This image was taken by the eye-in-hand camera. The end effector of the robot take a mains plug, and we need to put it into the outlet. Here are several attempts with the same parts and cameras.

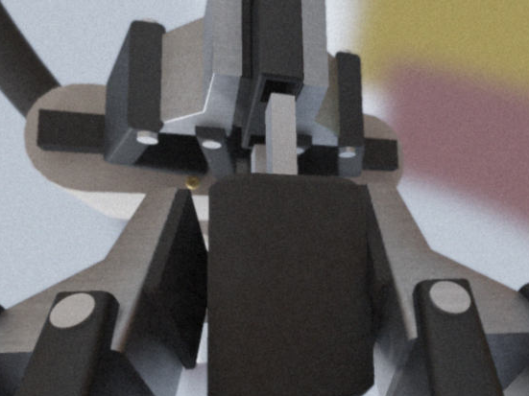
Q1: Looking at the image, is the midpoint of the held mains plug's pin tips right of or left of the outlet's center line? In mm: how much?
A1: Right, 0.4 mm

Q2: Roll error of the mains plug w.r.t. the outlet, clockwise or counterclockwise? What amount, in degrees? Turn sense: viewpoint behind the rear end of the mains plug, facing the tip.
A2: 0.0 deg

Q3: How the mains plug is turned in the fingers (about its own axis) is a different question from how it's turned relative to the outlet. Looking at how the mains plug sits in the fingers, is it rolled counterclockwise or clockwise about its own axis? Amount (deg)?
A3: Clockwise, 13.9 deg

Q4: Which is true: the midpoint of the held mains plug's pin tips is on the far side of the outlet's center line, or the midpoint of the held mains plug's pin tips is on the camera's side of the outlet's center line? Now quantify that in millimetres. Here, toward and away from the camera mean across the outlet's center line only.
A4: Camera's side, 0.2 mm

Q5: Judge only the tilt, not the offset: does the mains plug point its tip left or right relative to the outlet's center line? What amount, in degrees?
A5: 0.0 deg

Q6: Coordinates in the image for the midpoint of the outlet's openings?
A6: (267, 120)

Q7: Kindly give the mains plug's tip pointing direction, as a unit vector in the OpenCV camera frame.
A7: [-0.03, -0.99, 0.15]

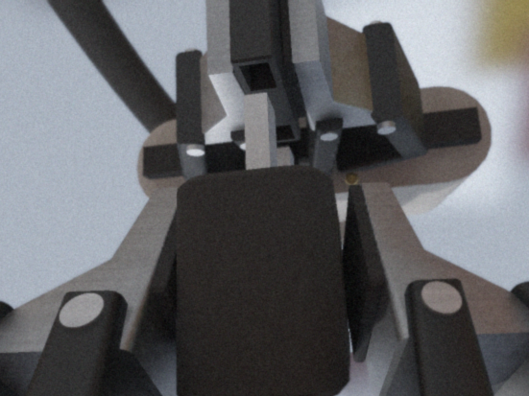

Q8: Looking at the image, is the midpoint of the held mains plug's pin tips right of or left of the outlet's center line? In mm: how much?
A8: Left, 0.1 mm

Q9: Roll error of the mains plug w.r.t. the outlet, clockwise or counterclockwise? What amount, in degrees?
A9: 0.0 deg

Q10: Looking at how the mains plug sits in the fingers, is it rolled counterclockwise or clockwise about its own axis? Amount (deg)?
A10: Counterclockwise, 8.5 deg

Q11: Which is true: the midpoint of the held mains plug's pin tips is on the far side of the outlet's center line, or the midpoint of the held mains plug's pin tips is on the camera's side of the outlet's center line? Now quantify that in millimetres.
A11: 0.0 mm

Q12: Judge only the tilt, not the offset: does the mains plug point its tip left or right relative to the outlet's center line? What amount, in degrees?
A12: 0.0 deg

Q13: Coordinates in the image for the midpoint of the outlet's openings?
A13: (272, 109)

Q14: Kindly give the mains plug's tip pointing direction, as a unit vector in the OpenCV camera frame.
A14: [-0.07, -0.98, 0.19]

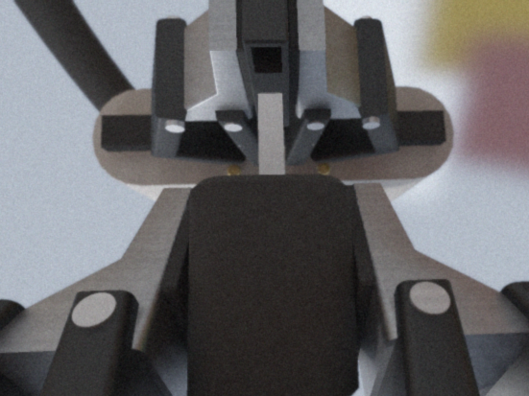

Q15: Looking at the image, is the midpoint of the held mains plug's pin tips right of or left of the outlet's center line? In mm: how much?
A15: Right, 0.5 mm

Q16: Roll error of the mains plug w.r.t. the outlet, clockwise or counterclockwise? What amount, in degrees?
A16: 0.0 deg

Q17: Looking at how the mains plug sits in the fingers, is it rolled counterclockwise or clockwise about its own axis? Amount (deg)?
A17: Clockwise, 1.1 deg

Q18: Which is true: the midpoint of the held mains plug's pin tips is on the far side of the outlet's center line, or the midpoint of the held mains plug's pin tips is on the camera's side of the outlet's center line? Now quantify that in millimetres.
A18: Far side, 0.1 mm

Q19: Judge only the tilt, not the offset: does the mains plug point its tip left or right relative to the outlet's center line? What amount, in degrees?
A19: Right, 0.4 deg

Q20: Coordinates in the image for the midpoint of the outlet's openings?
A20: (270, 93)

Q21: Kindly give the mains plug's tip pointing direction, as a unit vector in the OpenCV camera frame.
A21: [-0.03, -0.99, 0.15]

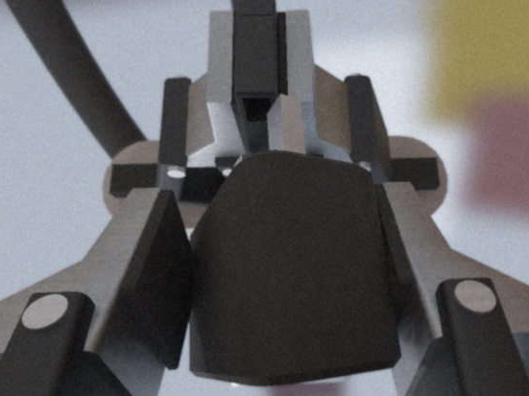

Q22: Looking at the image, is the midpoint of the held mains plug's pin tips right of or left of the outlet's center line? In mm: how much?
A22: Left, 0.3 mm

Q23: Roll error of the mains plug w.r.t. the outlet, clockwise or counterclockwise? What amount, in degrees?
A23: Clockwise, 26.5 deg

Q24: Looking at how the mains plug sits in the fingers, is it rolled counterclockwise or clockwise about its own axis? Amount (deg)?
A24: Clockwise, 26.5 deg

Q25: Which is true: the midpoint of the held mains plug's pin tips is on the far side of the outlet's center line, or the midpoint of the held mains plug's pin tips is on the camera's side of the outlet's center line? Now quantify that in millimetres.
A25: Camera's side, 3.1 mm

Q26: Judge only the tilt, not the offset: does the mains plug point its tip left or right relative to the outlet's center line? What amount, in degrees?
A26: Left, 3.2 deg

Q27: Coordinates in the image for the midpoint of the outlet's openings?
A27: (263, 140)

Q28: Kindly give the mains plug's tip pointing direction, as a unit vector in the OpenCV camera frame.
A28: [-0.09, -0.95, 0.29]

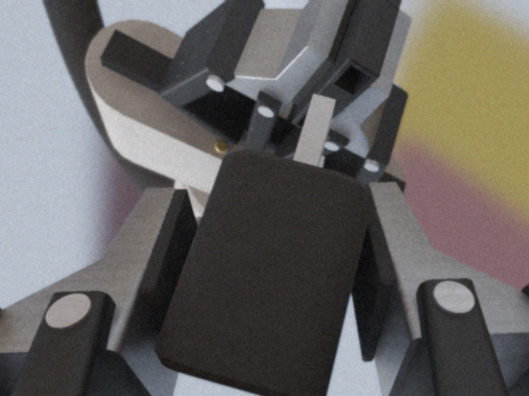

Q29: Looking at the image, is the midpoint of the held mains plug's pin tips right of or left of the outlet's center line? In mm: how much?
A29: Right, 0.2 mm

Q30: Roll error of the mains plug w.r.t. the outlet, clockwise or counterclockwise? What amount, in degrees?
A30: Counterclockwise, 22.0 deg

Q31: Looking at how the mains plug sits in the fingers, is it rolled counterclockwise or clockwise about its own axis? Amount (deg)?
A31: Clockwise, 0.8 deg

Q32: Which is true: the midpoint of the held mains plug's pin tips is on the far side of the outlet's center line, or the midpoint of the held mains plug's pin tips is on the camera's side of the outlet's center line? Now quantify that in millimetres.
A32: Camera's side, 6.9 mm

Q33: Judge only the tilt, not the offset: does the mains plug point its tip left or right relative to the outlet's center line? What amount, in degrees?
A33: Left, 1.9 deg

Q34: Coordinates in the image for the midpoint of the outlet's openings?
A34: (328, 104)

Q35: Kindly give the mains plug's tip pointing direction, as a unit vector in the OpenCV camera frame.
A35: [0.26, -0.93, 0.24]

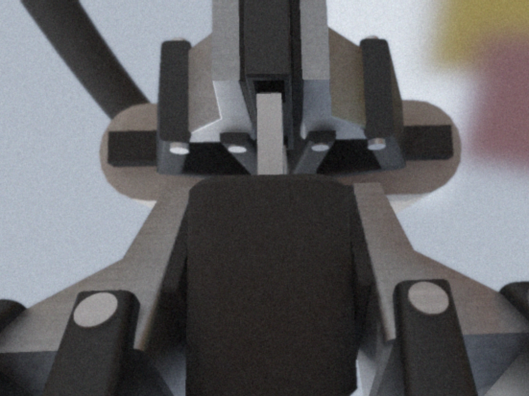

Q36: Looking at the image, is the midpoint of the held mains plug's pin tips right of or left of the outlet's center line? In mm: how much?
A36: 0.0 mm

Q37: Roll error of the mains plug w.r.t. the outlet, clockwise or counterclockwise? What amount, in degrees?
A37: 0.0 deg

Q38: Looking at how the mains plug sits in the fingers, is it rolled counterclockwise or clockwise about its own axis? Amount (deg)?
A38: 0.0 deg

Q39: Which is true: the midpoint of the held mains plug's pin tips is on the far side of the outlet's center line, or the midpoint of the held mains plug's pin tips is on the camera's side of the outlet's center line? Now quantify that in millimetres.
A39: 0.0 mm

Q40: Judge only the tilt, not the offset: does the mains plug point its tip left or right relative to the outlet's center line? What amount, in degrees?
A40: 0.0 deg

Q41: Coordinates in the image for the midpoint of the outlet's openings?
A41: (274, 121)

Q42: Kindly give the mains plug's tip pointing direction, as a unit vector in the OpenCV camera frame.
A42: [-0.03, -0.99, 0.15]

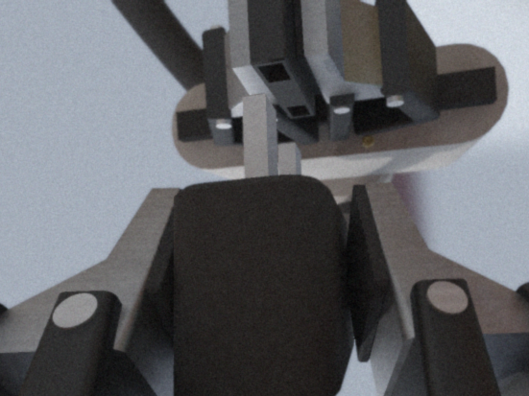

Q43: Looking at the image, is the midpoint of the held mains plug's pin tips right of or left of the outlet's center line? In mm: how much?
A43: Left, 2.9 mm

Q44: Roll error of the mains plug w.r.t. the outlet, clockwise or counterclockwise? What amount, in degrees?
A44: Clockwise, 1.3 deg

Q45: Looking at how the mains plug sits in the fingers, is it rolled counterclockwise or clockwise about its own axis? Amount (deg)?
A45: Counterclockwise, 12.3 deg

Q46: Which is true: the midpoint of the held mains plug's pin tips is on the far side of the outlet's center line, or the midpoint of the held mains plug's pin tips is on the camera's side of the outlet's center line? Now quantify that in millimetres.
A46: Camera's side, 11.9 mm

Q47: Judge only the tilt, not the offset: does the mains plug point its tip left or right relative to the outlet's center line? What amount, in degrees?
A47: Right, 0.8 deg

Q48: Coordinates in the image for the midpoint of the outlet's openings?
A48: (288, 94)

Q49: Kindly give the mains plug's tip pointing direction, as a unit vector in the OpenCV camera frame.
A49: [-0.05, -0.99, 0.13]

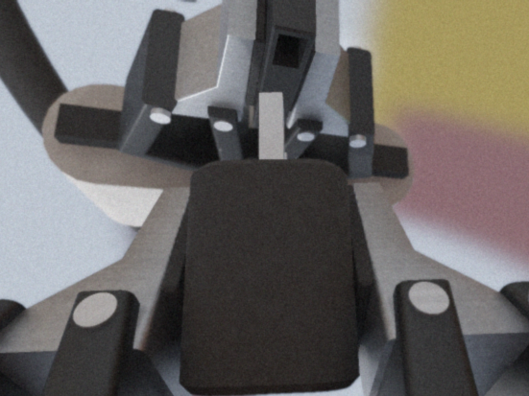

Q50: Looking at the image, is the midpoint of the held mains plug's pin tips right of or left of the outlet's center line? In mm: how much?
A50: Left, 0.5 mm

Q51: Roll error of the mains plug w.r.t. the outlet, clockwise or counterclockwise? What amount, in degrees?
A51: Counterclockwise, 12.9 deg

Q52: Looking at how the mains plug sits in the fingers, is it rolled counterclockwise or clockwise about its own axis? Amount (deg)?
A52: Clockwise, 0.1 deg

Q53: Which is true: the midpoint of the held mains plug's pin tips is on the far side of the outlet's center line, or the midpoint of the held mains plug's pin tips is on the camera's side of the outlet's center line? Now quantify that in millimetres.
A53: Far side, 3.5 mm

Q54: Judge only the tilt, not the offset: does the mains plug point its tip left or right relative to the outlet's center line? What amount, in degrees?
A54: Left, 1.5 deg

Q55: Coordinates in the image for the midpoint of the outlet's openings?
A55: (278, 90)

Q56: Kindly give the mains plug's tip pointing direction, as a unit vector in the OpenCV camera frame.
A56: [-0.03, -0.97, 0.25]
